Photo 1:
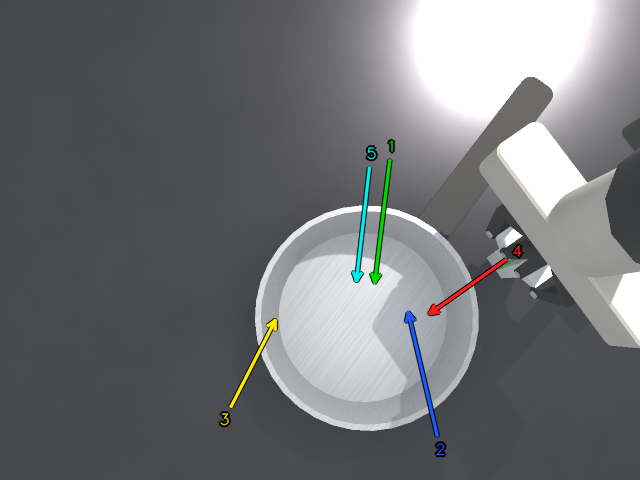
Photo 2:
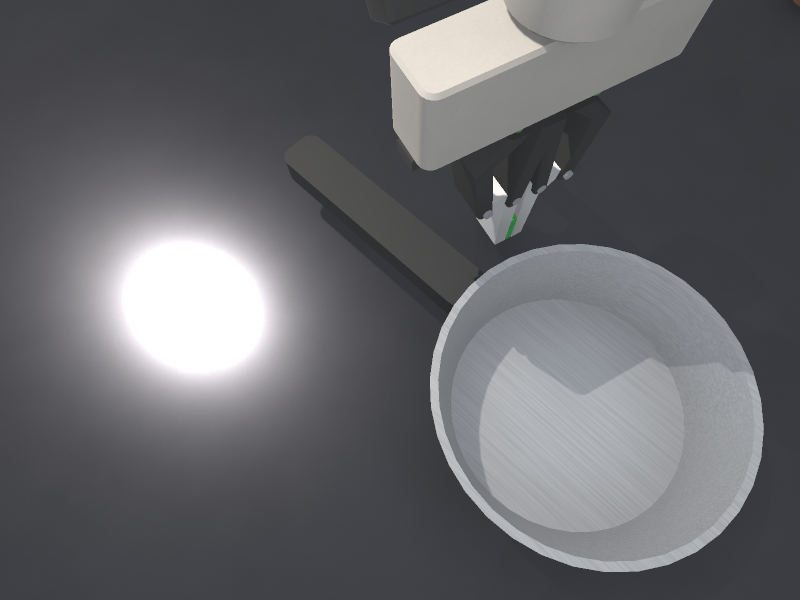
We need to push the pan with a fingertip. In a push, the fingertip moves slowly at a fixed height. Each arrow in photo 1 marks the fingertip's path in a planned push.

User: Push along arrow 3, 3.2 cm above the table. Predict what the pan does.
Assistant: It slides, and turns clockwise by about 15° (seen from above).
